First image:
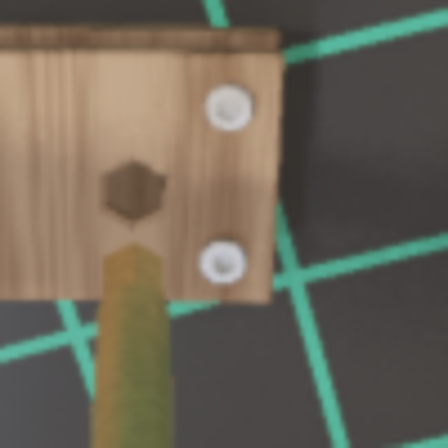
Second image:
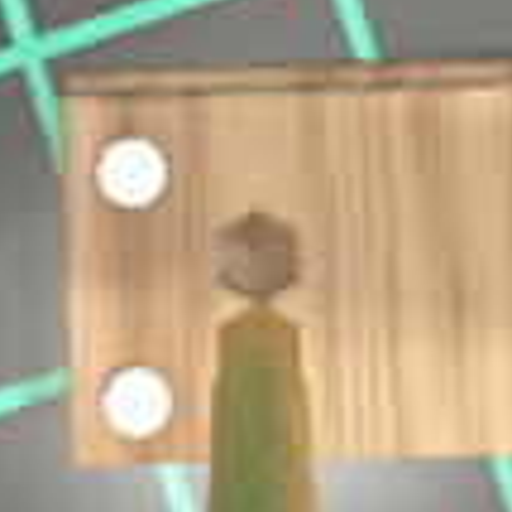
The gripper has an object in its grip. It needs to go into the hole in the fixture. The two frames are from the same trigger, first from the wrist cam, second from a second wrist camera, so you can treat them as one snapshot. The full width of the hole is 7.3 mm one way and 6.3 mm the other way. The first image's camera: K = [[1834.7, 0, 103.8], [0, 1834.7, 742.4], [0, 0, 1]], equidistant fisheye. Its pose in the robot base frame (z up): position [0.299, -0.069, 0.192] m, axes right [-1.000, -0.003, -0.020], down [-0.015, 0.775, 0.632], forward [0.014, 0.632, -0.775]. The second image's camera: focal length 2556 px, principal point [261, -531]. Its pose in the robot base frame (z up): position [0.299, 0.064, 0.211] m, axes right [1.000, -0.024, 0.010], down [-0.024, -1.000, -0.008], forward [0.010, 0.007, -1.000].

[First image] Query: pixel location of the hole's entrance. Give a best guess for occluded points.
[134, 194]
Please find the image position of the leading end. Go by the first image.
[133, 271]
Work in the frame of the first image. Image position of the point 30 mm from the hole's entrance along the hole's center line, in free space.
[132, 316]
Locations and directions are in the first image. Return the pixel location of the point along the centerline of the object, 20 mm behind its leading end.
[132, 366]
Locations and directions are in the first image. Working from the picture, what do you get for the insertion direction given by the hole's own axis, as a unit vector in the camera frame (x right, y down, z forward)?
[0.02, -0.63, 0.77]
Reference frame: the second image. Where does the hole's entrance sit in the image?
[256, 259]
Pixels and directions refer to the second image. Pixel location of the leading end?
[259, 347]
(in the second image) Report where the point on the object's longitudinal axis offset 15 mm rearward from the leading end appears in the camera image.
[260, 425]
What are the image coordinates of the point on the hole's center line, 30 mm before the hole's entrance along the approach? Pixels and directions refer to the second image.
[260, 395]
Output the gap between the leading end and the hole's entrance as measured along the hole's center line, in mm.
20
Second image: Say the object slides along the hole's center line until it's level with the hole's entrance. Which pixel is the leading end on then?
[256, 260]
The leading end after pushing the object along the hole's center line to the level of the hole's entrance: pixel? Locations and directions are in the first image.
[134, 193]
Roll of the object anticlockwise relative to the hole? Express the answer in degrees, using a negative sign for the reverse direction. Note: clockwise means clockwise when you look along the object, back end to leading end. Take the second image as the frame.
0.0
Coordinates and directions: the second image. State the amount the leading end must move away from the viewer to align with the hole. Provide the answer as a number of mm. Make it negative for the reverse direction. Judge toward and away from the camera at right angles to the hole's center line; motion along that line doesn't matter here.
0
